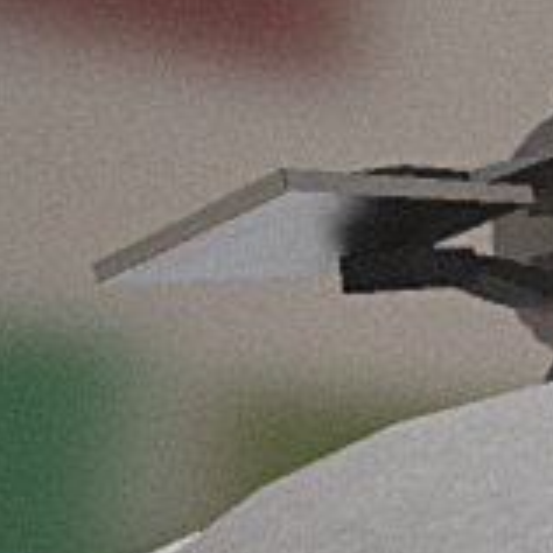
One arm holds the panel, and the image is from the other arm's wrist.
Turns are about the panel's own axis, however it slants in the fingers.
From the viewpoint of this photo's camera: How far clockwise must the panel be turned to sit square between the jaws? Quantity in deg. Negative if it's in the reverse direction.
14.5
